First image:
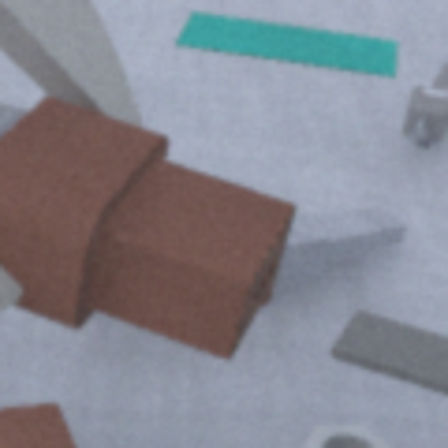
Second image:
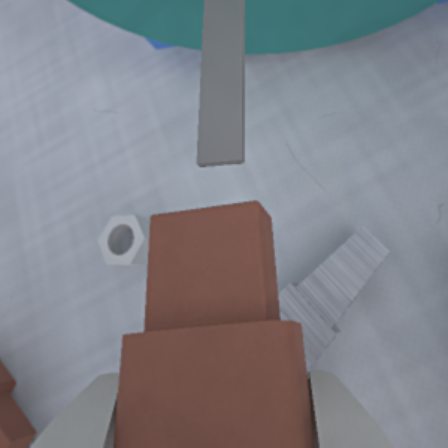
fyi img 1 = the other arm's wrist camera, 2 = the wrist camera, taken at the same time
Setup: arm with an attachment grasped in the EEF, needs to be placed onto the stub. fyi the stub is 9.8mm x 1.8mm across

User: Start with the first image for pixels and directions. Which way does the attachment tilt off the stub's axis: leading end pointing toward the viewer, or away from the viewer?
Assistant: away

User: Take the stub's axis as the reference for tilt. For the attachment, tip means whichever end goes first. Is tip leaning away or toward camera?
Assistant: away

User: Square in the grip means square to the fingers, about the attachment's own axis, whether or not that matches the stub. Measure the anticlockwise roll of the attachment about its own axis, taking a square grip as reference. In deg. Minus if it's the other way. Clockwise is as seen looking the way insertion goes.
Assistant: 15

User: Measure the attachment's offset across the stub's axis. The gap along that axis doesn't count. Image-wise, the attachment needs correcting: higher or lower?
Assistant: Lower

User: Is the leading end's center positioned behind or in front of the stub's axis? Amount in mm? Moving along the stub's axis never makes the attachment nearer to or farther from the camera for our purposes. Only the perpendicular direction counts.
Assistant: in front, 2.0 mm

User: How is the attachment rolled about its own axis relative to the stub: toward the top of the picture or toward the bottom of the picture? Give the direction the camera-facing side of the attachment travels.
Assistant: down

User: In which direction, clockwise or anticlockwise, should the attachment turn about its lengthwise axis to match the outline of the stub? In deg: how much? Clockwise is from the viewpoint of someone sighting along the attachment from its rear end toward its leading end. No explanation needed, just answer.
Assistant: anticlockwise, 3 degrees
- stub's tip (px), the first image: (343, 332)
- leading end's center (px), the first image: (265, 281)
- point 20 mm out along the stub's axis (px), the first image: (187, 283)
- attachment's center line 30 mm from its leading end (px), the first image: (35, 199)
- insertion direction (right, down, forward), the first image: [0.89, 0.30, -0.34]
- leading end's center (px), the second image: (212, 215)
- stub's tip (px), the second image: (220, 165)
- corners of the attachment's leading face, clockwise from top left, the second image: (148, 214), (258, 199), (272, 217), (174, 230)
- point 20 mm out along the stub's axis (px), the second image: (217, 274)
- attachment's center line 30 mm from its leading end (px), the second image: (216, 421)
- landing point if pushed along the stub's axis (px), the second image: (214, 160)
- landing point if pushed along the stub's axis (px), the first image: (348, 307)

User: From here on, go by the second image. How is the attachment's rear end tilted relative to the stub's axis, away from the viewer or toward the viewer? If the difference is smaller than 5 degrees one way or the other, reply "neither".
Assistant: toward

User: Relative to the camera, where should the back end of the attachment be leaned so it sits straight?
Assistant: Away from the camera

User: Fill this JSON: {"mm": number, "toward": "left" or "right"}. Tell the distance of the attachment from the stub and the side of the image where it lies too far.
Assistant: {"mm": 1.1, "toward": "left"}
